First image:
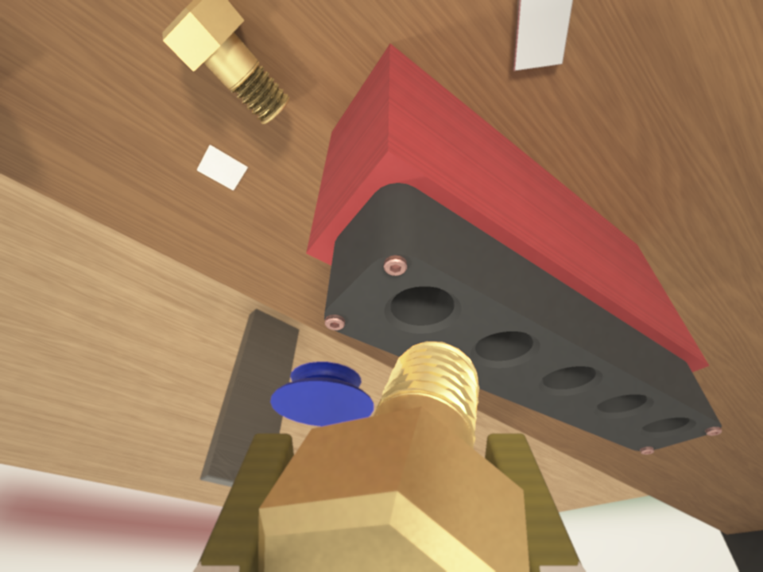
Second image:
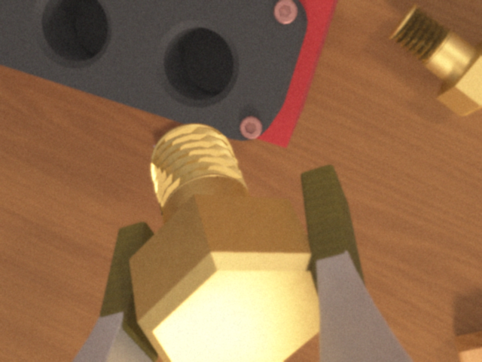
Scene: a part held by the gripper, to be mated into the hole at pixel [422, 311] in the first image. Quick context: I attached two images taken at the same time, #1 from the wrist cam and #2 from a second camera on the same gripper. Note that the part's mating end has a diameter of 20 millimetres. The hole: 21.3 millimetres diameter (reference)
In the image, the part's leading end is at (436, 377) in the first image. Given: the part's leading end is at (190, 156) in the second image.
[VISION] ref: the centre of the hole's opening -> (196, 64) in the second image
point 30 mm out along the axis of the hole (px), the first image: (427, 396)
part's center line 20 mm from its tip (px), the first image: (421, 434)
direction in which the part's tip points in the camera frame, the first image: [0.24, -0.31, 0.92]
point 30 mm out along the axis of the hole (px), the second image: (167, 73)
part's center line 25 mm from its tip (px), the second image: (211, 223)
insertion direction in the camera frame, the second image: [0.17, -0.26, 0.95]
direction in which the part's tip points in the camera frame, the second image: [-0.24, -0.59, 0.77]
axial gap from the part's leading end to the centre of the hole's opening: 35 mm
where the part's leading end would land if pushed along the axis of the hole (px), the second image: (220, 130)
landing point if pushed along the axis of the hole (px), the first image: (427, 268)
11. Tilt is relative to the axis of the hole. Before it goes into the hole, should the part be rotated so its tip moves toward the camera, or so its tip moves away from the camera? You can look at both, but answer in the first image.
It should be rotated so its tip moves toward the camera.
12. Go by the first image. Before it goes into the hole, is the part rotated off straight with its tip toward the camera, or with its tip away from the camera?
It's rotated with its tip away from the camera.
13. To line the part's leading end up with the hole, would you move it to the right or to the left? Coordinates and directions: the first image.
left
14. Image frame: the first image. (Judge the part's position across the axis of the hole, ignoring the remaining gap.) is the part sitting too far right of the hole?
yes
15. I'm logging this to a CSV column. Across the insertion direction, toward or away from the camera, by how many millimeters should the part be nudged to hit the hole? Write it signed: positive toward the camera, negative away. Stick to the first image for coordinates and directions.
-20
